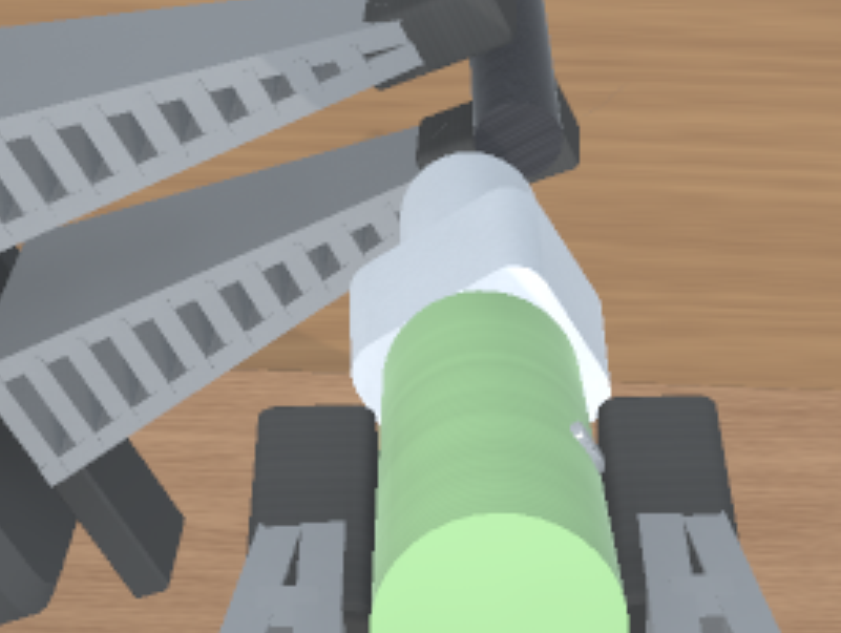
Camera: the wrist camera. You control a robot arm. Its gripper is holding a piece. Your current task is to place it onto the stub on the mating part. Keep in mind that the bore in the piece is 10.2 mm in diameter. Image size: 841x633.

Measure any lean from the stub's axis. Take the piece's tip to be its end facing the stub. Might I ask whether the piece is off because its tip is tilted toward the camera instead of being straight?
No
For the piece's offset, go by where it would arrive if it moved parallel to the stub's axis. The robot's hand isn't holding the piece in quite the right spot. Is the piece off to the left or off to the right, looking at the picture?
It's off to the left.
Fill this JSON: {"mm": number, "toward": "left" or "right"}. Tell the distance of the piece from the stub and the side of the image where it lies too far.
{"mm": 6.1, "toward": "left"}
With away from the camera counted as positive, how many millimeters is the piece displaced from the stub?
7.1 mm
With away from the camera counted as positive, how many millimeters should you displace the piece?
-7.1 mm
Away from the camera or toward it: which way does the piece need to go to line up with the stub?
toward
